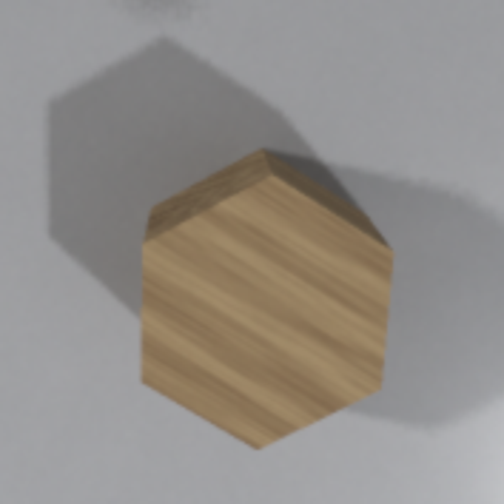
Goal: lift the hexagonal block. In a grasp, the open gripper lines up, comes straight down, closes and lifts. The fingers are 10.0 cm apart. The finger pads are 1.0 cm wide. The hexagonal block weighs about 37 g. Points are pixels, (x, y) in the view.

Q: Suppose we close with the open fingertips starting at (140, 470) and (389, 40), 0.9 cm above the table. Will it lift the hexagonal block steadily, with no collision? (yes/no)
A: yes
